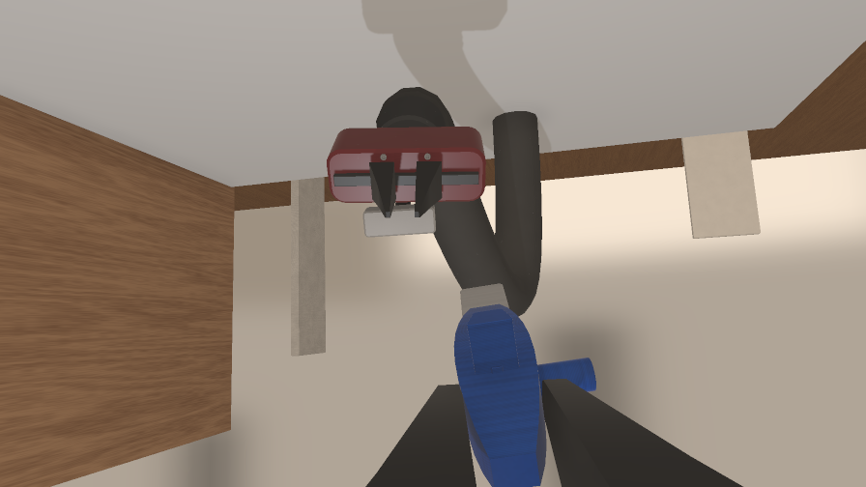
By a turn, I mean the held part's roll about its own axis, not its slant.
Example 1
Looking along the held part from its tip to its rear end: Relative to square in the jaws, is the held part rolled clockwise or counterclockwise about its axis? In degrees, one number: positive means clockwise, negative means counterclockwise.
7

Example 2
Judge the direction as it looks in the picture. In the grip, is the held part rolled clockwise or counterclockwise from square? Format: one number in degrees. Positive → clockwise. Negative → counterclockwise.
-7
